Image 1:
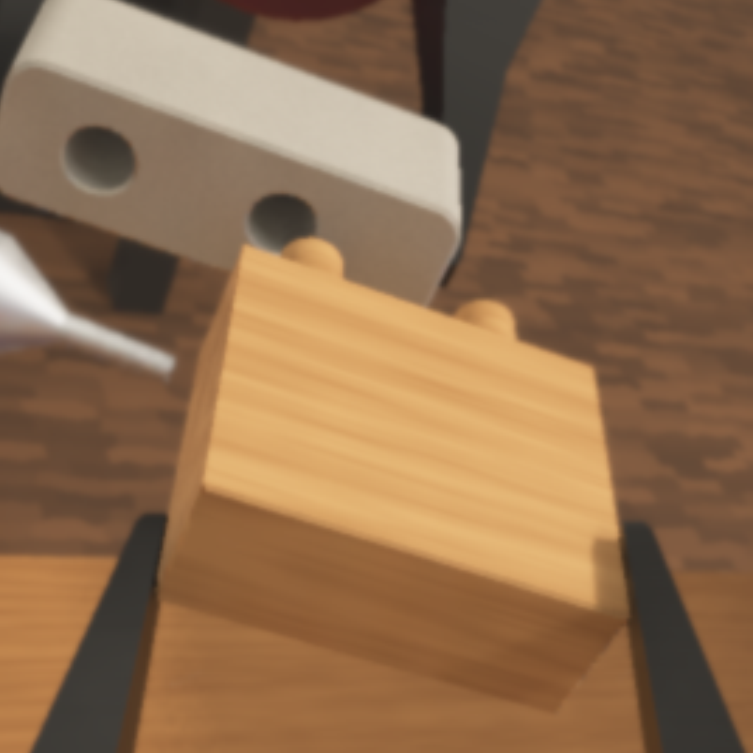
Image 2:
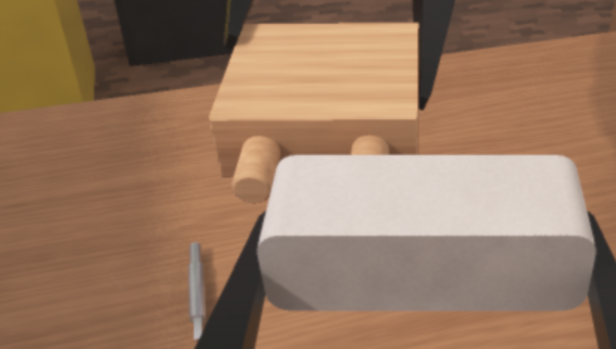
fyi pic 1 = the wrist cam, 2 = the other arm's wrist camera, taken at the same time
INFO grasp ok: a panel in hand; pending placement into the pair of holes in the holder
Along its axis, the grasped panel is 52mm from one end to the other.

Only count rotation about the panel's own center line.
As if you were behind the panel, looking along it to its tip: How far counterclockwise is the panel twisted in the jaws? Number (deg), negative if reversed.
-21.9
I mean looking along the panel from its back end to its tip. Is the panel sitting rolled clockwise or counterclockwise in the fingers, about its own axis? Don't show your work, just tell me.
clockwise
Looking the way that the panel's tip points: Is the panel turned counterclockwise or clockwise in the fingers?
clockwise
